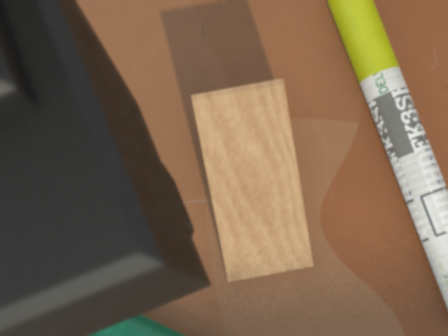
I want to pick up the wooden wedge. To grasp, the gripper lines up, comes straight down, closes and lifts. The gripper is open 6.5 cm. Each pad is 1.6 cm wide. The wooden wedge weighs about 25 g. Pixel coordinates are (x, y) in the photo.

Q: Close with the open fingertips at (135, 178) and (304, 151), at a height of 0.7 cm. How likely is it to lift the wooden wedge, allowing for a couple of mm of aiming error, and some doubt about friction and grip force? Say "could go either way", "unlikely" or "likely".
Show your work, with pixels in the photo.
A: Way in: clear.
The fingers overlap it by 2.1 cm from their tips.
Width at the pads: 3.2 cm
Once gripped, the pads press on it head-on.
Weight: about 25 g
Center of mass: (250, 162), 0.2 cm horizontally from the middle of where it's gripped
The pads can hold that.
Answer: likely
